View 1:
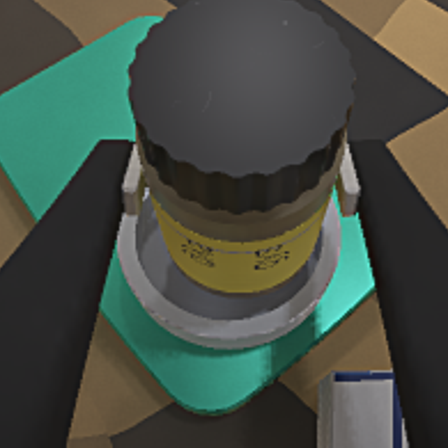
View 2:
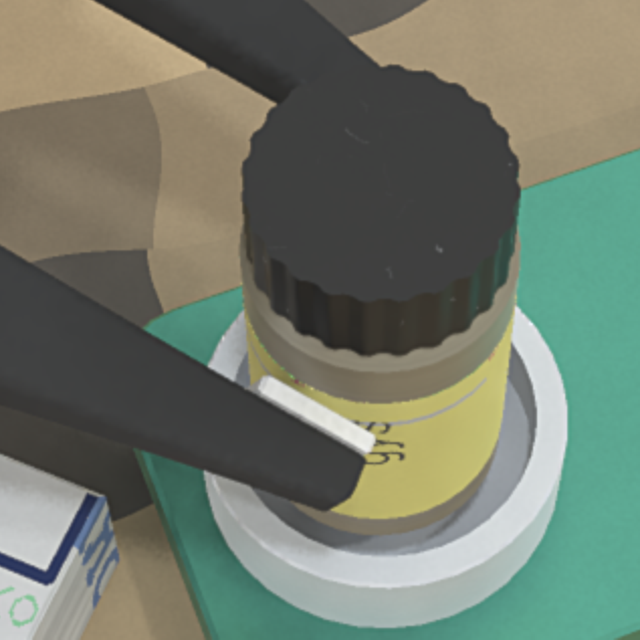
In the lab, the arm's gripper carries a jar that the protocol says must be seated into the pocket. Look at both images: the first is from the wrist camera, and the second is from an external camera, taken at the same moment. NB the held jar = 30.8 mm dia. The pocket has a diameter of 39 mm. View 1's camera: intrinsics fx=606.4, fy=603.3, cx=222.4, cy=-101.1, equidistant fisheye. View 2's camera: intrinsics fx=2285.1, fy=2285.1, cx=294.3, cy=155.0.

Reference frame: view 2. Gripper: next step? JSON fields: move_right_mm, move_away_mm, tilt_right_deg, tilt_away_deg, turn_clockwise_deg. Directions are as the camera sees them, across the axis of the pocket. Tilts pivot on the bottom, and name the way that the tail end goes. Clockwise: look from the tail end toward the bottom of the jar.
{"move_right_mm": 0.7, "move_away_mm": 2.3, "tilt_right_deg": 0, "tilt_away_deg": 0, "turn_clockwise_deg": 0}
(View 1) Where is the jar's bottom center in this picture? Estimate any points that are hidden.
[240, 232]
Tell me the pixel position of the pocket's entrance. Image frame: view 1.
[228, 232]
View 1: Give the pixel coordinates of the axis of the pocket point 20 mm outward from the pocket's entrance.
[227, 196]
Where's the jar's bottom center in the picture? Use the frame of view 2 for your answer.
[377, 428]
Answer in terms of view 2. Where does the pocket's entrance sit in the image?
[382, 412]
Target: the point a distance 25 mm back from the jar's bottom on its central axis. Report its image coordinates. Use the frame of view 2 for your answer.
[378, 335]
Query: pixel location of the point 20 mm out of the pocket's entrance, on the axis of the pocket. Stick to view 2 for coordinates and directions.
[384, 338]
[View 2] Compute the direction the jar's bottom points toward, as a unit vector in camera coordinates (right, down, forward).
[0.02, 0.54, 0.84]
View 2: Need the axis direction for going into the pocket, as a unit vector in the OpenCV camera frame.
[0.02, 0.54, 0.84]
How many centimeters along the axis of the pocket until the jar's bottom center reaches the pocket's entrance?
0.02 cm
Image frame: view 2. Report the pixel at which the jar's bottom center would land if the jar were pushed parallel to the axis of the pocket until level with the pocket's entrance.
[377, 428]
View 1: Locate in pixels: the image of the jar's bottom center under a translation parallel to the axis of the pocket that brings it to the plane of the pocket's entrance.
[240, 232]
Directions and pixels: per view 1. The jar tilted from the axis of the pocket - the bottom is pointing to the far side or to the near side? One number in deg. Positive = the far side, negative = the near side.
0
